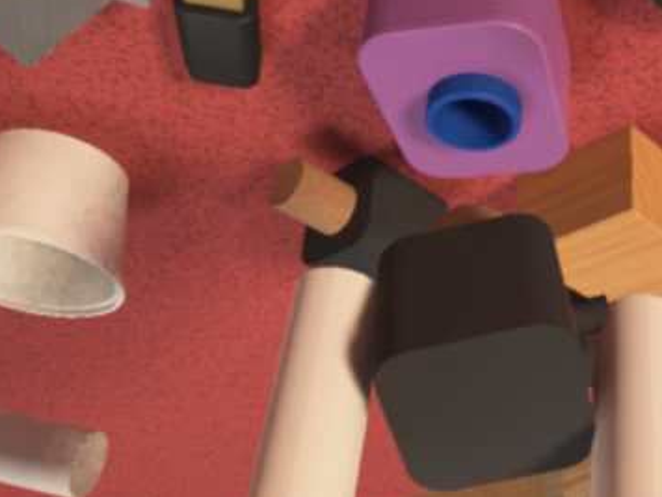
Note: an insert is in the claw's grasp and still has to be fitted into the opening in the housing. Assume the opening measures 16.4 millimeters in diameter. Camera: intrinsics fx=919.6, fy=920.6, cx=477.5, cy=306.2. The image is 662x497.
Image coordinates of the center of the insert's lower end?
(470, 237)

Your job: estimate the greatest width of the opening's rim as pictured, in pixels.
81 px

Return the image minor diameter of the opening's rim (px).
49 px

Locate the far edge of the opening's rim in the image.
(471, 148)

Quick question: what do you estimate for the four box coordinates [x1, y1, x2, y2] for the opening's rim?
[432, 98, 513, 148]

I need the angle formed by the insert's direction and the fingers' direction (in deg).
21°

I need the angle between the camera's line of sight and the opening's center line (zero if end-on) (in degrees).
53°

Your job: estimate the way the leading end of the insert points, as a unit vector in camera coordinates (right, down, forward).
[-0.06, -0.61, 0.79]

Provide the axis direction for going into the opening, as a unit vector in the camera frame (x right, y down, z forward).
[0.06, -0.90, 0.43]

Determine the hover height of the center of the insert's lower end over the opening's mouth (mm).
31.6 mm

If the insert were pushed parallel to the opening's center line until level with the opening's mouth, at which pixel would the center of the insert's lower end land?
(481, 94)

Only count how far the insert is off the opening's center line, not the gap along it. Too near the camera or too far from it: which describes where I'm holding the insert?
Too near the camera.

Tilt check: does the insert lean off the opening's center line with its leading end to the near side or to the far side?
far side

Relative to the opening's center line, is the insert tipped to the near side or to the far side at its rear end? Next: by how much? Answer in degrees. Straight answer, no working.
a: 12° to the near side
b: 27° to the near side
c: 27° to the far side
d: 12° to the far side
b

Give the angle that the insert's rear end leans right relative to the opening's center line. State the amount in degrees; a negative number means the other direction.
6

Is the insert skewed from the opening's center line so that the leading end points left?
yes
